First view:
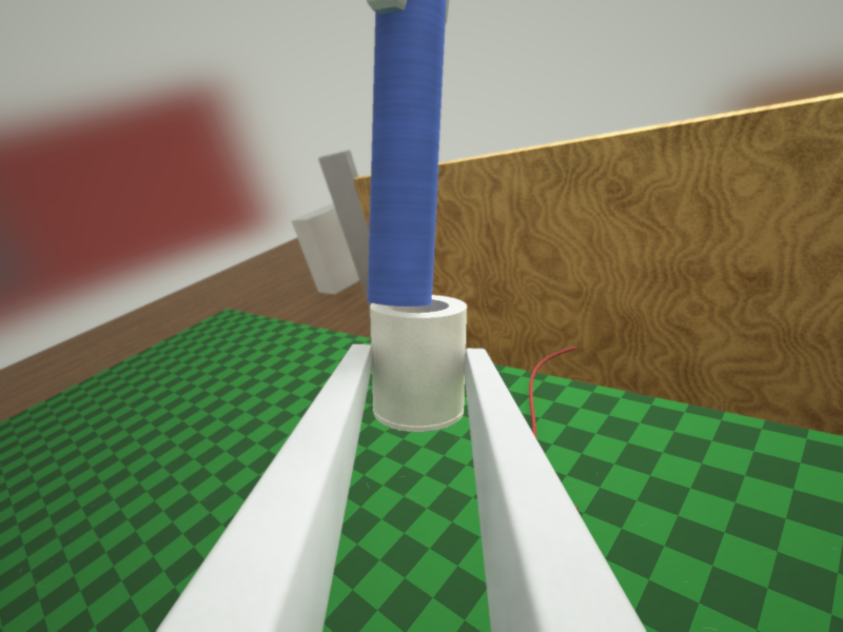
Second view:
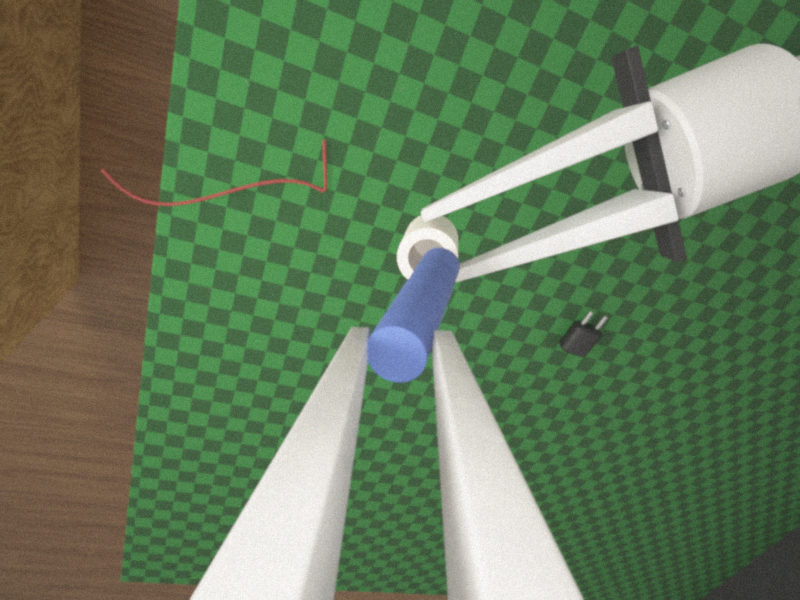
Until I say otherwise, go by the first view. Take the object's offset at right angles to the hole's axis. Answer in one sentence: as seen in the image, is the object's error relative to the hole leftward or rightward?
Its error is leftward.
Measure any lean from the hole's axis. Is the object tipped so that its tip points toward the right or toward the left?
Its tip points toward the left.
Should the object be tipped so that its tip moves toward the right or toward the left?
Its tip should move toward the right.
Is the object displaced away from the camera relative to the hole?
No
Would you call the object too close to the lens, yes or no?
Yes
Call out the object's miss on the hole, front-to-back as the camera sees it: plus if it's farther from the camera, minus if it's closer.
-4.8 mm
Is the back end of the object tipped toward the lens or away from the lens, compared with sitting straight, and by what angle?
Away from the lens, 6°
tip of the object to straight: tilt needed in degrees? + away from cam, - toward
+6°
